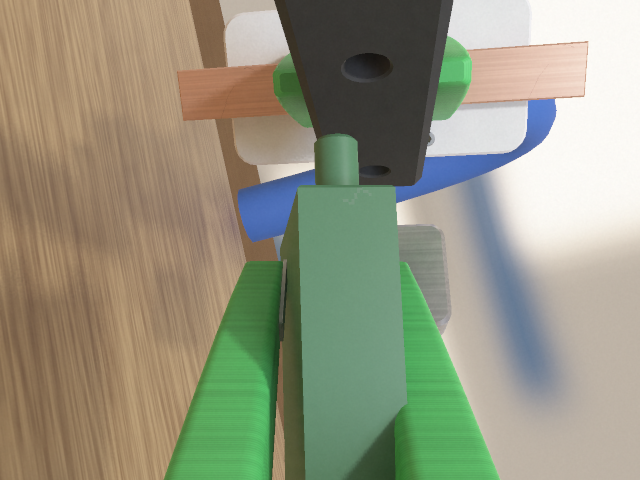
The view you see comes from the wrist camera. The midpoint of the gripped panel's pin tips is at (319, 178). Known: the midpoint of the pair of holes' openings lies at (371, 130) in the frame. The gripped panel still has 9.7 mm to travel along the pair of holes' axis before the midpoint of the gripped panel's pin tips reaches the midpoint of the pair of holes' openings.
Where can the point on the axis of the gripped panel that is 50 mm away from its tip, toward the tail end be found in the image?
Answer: (328, 460)
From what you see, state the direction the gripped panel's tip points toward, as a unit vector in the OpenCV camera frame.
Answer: [-0.03, -0.99, 0.14]
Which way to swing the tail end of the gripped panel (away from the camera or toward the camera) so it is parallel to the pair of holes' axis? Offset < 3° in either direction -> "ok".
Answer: toward
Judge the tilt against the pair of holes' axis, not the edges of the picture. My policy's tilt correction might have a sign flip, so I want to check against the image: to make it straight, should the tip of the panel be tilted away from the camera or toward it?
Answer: The tip should be tilted away from the camera.
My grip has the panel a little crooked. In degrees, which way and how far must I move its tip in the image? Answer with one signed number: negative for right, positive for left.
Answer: -1.7°
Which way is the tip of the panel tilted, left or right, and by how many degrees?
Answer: Left, 1.7 degrees
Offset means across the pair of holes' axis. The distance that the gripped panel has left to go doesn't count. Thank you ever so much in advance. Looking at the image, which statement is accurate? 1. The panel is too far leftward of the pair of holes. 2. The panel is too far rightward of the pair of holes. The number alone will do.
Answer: 1
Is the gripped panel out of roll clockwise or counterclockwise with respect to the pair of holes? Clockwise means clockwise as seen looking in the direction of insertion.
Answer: clockwise
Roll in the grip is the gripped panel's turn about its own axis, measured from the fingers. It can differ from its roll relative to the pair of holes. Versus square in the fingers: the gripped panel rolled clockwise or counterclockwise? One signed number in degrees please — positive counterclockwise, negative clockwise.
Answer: -6.1
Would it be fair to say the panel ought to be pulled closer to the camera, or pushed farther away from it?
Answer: pushed
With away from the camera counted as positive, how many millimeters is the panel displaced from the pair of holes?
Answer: -0.7 mm
